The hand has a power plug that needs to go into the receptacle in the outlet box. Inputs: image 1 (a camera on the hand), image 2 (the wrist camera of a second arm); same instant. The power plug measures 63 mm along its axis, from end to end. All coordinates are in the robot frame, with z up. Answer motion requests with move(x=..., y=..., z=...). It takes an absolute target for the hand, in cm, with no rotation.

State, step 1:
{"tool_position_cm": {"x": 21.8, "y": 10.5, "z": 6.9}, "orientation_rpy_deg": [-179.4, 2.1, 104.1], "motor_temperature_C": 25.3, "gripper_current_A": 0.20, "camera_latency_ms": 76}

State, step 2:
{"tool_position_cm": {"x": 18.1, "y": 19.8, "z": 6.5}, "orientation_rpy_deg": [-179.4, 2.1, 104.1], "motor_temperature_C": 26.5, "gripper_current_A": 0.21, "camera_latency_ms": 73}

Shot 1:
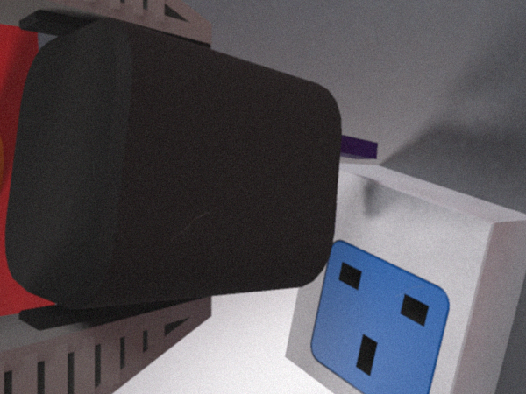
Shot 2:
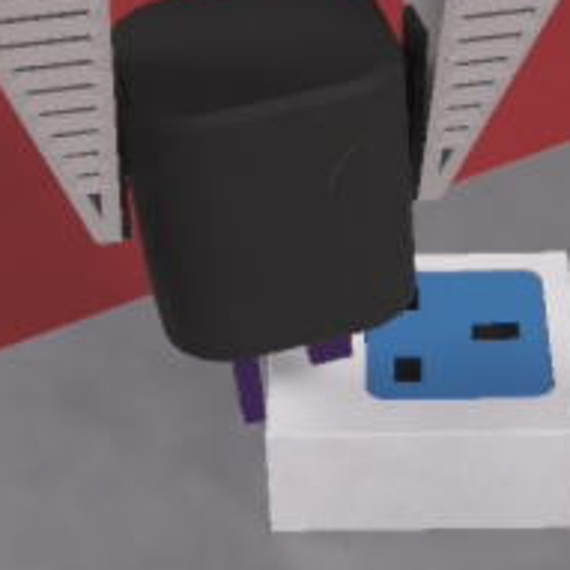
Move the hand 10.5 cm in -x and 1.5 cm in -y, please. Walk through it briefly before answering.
Now at {"x": 18.1, "y": 19.8, "z": 6.5}
Move by {"x": -10.5, "y": -1.5, "z": 0.0}
x: 18.1 - 10.5 = 7.6
y: 19.8 - 1.5 = 18.3
z: 6.5 + 0.0 = 6.5
Answer: move(x=7.6, y=18.3, z=6.5)

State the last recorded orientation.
[-179.4, 2.1, 104.1]
